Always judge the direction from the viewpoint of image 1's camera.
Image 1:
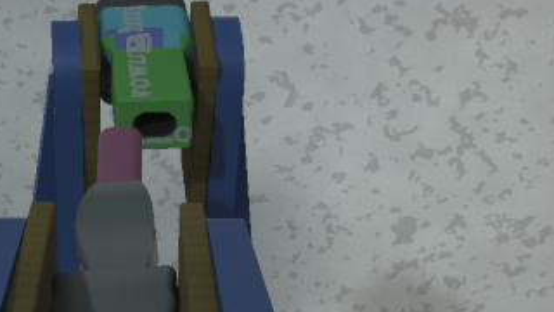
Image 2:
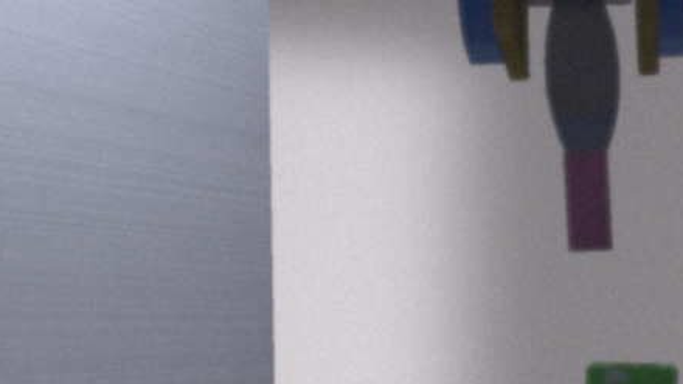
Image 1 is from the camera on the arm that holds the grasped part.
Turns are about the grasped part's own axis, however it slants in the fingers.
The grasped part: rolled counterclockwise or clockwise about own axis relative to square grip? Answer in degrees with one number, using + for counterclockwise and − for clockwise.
6
